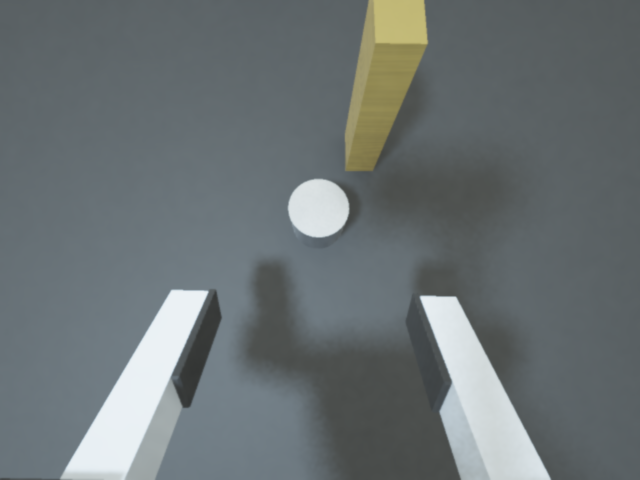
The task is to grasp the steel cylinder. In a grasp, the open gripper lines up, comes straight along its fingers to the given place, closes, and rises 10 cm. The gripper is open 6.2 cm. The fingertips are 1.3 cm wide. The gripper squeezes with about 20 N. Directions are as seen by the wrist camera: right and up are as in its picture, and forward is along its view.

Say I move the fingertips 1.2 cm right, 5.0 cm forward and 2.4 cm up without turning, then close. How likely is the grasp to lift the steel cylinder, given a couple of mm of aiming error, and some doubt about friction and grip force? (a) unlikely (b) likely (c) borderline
c

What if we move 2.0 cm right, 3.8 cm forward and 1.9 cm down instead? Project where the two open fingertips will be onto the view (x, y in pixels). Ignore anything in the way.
[290, 329] and [428, 332]

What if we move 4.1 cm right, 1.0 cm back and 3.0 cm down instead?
[347, 411] and [555, 415]
